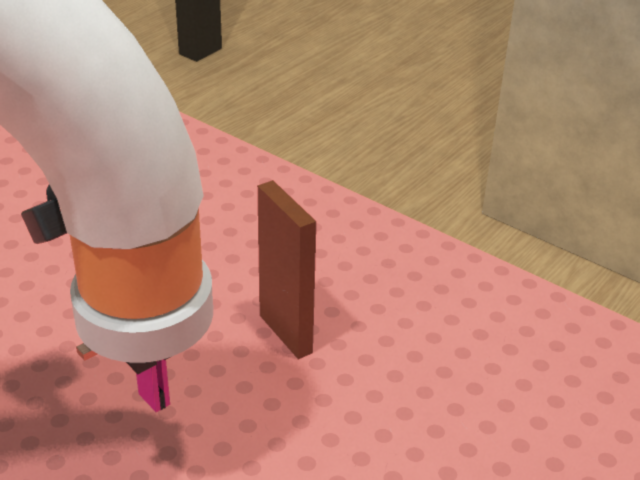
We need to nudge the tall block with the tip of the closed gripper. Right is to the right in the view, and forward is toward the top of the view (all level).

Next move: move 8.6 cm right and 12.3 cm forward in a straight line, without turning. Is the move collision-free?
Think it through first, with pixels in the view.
Path of the gripper's tip: (154, 400) to (291, 279)
Height above the table: 5.8 cm to 5.8 cm
After 9.2 cm, the body of the gripper hits the tall block at (296, 223).
Answer: No
